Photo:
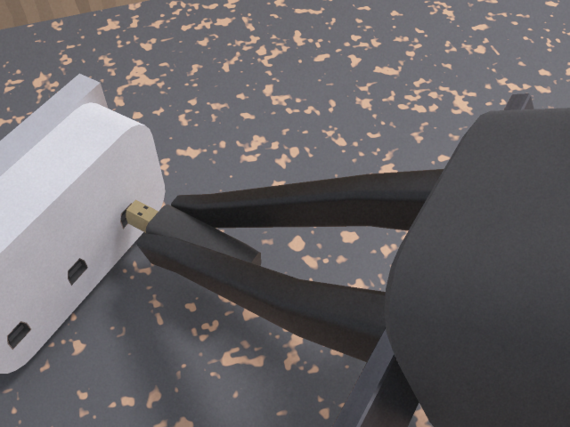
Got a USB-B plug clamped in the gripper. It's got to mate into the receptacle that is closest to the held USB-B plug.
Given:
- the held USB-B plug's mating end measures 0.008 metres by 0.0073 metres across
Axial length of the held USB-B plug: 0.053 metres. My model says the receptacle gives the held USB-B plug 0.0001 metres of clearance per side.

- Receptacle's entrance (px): (128, 214)
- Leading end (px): (132, 210)
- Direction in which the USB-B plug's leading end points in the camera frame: [-0.86, -0.41, 0.29]
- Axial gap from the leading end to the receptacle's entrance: 2.9 mm
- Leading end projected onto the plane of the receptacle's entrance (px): (126, 207)
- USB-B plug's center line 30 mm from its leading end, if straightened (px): (197, 243)
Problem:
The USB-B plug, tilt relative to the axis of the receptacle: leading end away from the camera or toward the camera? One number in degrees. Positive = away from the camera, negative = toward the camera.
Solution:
-1.3
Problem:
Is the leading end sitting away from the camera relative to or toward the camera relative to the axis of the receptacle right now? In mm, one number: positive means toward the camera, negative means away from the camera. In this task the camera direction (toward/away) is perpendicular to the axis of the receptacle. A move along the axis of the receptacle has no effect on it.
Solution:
+3.8
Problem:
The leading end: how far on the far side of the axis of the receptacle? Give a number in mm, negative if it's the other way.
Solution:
-3.8
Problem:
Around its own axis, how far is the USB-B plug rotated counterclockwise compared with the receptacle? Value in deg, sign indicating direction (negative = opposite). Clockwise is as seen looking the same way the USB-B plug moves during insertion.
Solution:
0.0
